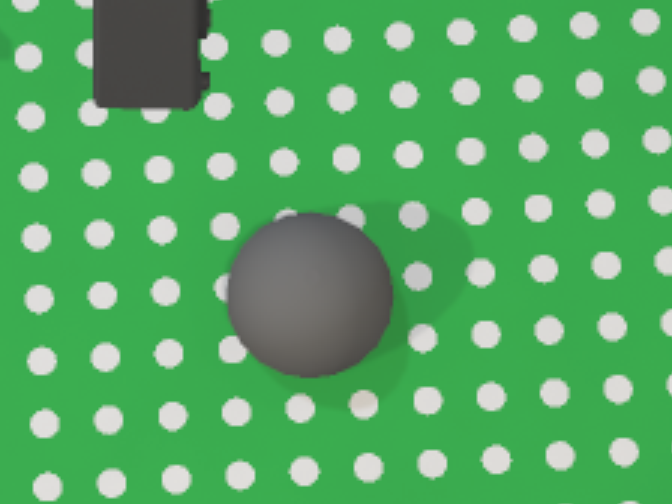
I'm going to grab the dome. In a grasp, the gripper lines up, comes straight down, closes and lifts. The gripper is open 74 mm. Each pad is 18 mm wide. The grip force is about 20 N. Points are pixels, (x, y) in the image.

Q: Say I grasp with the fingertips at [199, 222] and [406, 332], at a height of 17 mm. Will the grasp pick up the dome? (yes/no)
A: no
